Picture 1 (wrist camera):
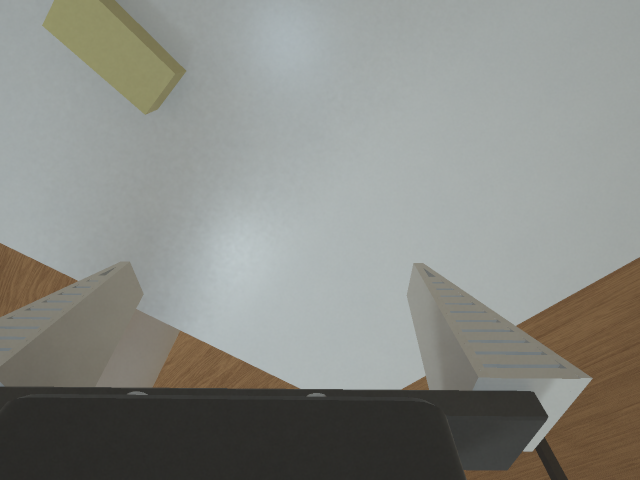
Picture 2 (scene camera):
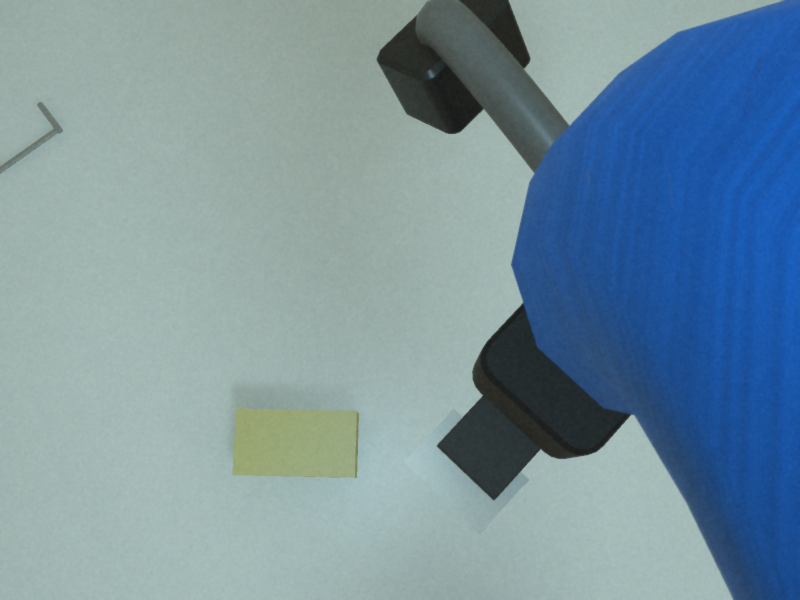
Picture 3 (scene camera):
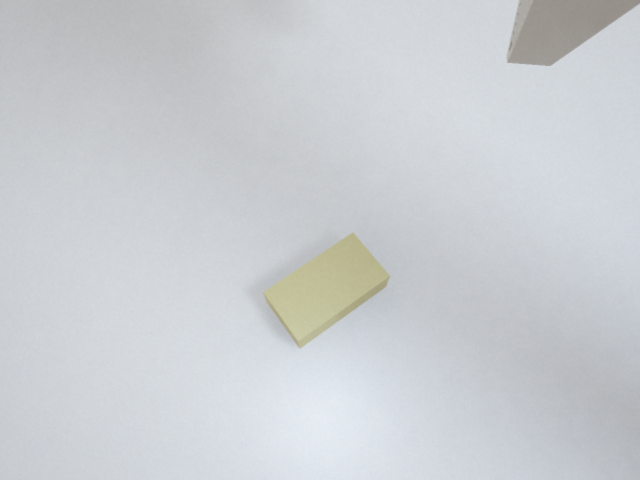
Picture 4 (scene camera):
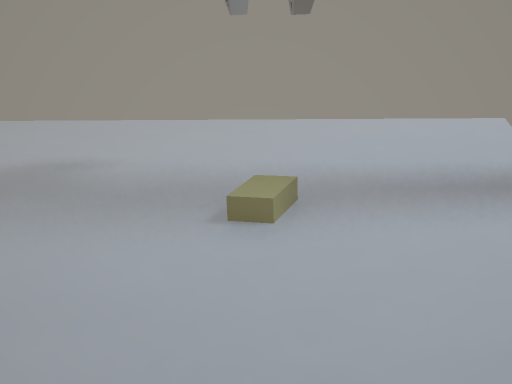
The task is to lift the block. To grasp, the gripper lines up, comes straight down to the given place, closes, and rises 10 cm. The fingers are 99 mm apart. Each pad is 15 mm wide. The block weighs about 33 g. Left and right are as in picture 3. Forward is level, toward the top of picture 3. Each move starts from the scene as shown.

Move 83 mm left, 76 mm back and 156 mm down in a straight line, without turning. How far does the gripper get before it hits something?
About 145 mm

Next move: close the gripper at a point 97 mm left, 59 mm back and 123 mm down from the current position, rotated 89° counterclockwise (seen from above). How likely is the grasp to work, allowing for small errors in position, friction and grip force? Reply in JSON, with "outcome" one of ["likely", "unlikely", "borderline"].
{"outcome": "unlikely"}

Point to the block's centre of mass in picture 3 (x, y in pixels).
[326, 289]

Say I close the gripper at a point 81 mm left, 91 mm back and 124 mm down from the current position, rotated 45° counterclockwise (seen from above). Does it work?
Yes.

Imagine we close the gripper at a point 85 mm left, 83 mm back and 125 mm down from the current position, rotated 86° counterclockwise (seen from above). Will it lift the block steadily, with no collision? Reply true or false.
true

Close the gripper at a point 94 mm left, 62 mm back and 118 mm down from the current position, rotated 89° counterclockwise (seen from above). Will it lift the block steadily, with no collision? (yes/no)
no

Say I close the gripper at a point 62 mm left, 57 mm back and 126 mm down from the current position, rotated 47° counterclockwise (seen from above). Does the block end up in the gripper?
No.

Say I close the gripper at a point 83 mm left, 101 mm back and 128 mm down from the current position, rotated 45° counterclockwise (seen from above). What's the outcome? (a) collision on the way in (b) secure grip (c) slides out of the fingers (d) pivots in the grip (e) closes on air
b

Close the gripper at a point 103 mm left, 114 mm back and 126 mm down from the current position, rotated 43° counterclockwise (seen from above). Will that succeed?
Yes.

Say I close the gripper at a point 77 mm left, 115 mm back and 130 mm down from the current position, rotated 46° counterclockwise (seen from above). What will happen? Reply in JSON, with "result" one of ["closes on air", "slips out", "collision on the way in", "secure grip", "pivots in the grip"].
{"result": "secure grip"}

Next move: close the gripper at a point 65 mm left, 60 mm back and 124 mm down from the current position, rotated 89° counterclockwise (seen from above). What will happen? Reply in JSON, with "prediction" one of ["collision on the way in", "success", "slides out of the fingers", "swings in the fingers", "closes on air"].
{"prediction": "slides out of the fingers"}

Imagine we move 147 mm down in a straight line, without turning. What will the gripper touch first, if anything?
The table

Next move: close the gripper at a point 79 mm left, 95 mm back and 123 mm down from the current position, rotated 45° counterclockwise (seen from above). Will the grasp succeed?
Yes.
